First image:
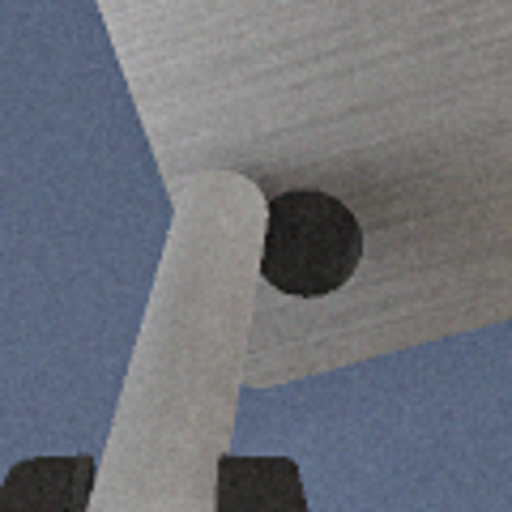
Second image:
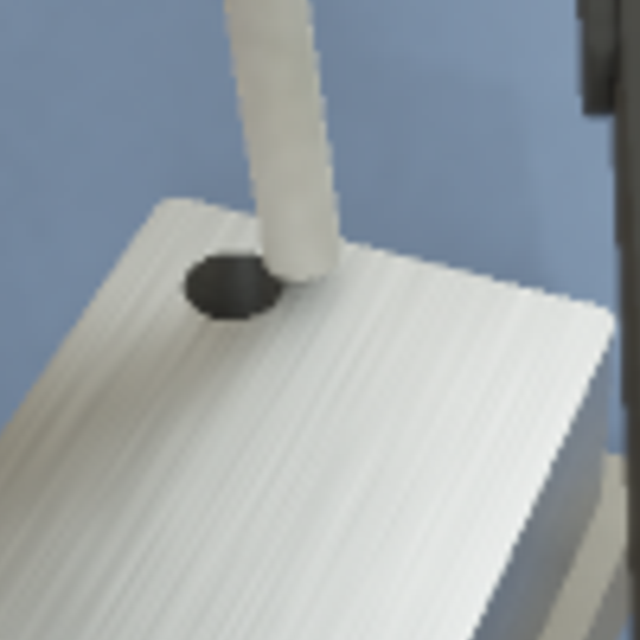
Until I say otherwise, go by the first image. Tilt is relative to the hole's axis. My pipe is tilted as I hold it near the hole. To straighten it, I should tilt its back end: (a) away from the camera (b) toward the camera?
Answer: b
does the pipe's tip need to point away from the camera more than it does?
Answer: yes
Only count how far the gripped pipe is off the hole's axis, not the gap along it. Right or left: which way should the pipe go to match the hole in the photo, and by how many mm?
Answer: Right, 9.1 mm
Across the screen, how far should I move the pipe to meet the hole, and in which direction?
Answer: 9.1 mm to the right
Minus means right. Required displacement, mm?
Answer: -9.1 mm
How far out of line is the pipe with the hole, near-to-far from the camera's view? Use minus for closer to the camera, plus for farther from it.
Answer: -1.7 mm
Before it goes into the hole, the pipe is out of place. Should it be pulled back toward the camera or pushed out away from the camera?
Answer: Pushed out
